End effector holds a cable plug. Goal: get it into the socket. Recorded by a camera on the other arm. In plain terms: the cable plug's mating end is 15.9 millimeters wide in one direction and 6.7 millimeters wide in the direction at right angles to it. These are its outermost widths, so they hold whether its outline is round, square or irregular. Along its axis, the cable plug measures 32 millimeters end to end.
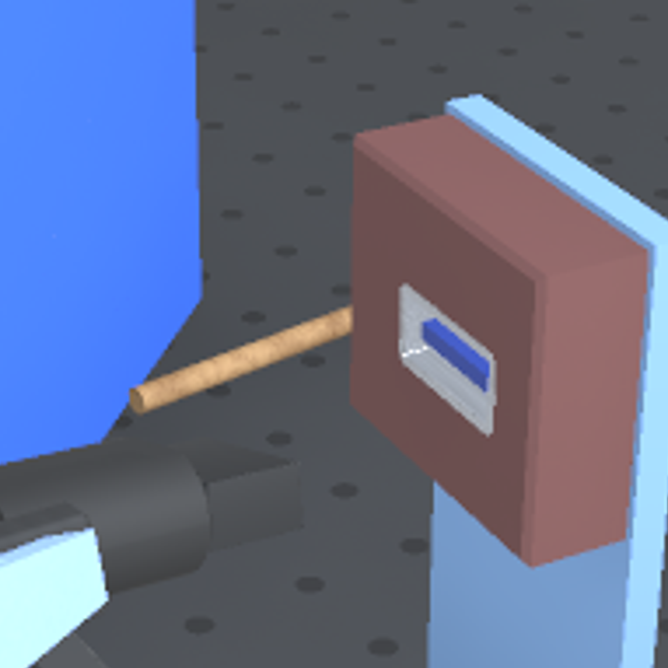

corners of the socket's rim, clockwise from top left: (406, 293), (489, 362), (486, 425), (404, 354)
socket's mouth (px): (446, 358)
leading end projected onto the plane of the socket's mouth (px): (442, 429)

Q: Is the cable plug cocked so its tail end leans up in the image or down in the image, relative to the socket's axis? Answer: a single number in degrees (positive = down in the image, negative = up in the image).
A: -1.5

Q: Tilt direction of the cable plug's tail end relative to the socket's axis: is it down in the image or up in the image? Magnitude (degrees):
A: 1.5 degrees up
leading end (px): (254, 481)

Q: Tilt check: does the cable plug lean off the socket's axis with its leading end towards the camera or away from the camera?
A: away

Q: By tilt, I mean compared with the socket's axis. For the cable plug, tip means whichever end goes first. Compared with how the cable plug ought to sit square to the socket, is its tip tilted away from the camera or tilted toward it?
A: Away from the camera
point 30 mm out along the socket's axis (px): (176, 428)

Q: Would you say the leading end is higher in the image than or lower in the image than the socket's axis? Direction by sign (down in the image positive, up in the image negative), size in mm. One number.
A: +6.9

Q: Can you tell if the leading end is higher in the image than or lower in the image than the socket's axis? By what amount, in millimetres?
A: 6.9 mm lower
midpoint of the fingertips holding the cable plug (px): (40, 526)
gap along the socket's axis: 21.7 mm
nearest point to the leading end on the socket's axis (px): (254, 408)

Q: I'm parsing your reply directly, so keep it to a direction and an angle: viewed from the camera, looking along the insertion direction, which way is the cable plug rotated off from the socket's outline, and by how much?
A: counterclockwise 16.1°

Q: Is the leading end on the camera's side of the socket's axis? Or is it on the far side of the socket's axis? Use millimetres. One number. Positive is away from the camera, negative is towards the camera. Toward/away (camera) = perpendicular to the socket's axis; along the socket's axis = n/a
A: +4.9

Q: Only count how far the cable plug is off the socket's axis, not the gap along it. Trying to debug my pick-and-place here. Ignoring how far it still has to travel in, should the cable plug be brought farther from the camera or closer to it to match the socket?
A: Closer
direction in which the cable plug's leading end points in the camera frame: [0.78, -0.20, 0.59]
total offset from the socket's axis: 8.5 mm
